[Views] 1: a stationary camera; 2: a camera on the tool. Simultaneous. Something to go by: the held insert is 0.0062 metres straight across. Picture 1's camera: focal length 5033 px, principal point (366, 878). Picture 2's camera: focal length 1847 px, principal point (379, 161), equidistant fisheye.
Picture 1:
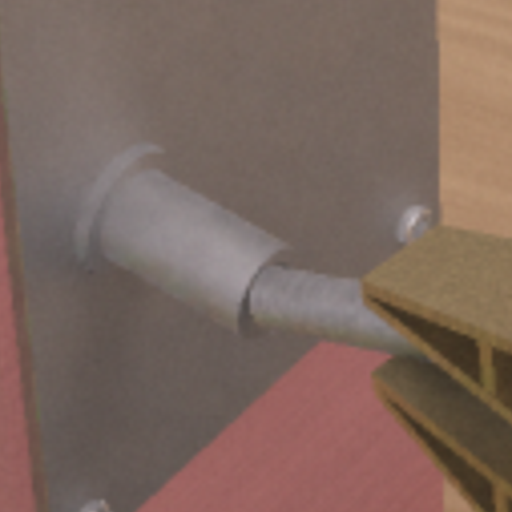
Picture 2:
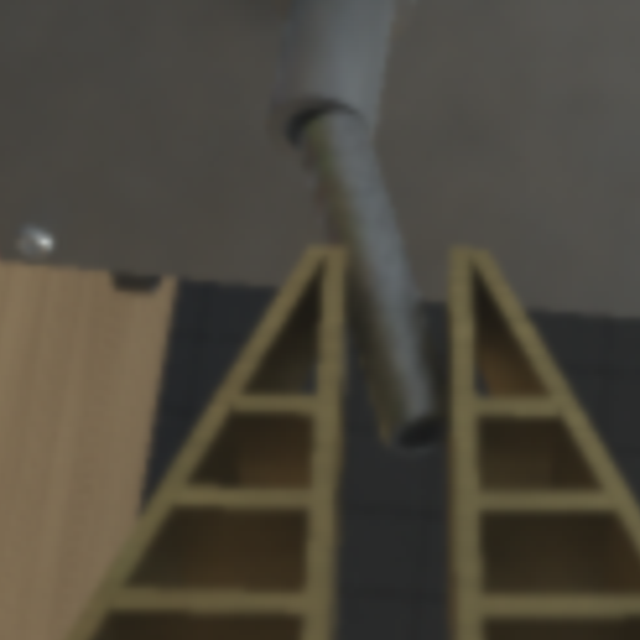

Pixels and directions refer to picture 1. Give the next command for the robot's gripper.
Tilt the held insert's tail end 14° down in the image and 15° farther from the camera, pivoting on its tip. Move the held insert 0.002 m farther from the camera. Then slide it straight in.
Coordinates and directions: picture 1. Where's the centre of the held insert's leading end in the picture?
(270, 298)
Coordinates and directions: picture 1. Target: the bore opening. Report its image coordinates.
(270, 293)
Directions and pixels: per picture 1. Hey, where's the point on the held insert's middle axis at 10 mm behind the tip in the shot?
(350, 313)
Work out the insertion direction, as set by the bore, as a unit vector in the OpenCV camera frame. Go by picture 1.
[-0.78, -0.49, 0.39]
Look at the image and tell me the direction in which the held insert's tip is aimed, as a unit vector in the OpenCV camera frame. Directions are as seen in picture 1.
[-0.76, -0.21, 0.62]
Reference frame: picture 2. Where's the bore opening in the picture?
(319, 133)
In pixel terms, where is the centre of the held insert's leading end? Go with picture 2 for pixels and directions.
(332, 134)
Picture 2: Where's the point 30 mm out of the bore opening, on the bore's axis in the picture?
(270, 411)
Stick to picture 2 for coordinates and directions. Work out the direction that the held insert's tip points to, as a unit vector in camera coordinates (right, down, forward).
[-0.24, -0.77, 0.59]
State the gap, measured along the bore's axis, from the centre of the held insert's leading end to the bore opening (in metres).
0.001 m
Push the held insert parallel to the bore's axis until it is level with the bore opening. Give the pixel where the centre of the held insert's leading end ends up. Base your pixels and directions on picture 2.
(333, 124)
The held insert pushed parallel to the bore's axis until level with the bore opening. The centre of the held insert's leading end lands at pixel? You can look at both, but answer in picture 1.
(260, 292)
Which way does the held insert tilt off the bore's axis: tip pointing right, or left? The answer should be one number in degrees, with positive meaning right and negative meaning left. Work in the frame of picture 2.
-21
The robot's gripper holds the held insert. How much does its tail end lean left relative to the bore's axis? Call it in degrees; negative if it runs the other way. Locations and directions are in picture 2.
-21
